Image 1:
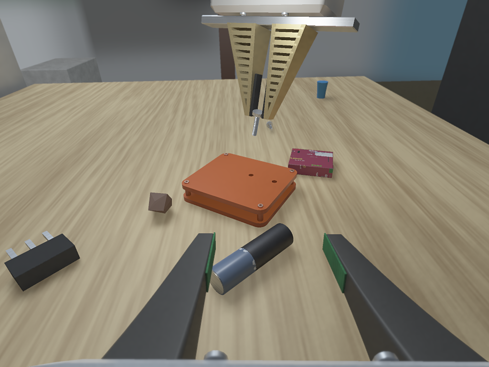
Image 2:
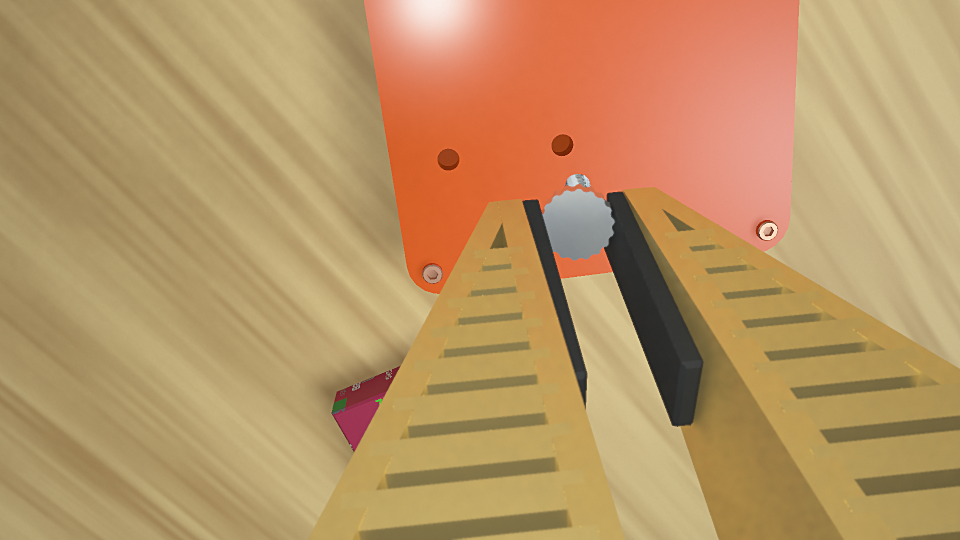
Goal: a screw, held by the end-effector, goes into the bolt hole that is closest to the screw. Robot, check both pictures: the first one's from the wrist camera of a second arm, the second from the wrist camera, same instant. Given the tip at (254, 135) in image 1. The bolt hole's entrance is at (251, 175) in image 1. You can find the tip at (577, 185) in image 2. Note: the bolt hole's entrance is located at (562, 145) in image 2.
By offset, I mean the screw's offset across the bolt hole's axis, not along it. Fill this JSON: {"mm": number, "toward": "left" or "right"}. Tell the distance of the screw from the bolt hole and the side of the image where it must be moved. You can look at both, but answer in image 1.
{"mm": 2.8, "toward": "left"}
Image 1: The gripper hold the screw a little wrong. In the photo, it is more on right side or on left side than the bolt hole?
Right side
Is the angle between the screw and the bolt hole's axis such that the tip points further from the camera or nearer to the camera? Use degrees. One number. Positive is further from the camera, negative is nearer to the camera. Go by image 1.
+7
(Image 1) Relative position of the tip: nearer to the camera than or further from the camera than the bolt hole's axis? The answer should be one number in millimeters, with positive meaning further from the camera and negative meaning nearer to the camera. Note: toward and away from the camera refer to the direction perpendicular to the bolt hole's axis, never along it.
-4.3
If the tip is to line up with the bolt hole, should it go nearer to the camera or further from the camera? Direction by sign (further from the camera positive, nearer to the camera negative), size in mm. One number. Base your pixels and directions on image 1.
+4.3
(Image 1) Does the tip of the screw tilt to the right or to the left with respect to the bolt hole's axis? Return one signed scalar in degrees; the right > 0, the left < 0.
-9
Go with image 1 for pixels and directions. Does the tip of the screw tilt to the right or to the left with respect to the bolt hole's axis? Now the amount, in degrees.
9° left
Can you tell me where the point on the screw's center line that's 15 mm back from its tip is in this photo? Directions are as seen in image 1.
(257, 119)
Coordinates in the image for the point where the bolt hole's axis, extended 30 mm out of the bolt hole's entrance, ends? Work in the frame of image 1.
(250, 145)
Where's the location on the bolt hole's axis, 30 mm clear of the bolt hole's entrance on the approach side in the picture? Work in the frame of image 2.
(591, 178)
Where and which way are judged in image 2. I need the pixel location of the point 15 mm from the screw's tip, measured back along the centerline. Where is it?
(577, 211)
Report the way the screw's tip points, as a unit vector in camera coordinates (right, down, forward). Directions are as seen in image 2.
[0.13, -0.35, 0.93]
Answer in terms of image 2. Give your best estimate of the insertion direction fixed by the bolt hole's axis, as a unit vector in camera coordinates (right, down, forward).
[-0.06, -0.35, 0.93]
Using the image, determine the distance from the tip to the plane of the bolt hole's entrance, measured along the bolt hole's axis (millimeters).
42.1
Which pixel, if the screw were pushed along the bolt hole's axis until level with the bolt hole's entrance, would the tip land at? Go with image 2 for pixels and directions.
(540, 136)
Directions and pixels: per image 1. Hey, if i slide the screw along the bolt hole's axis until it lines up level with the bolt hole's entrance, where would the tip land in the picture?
(254, 177)
